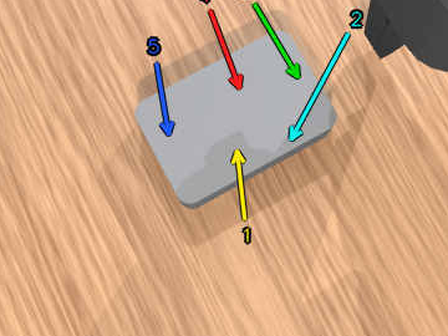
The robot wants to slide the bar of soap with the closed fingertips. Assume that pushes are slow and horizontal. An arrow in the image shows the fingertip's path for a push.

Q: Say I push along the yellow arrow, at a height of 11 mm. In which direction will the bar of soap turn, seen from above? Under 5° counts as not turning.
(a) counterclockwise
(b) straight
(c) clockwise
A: b
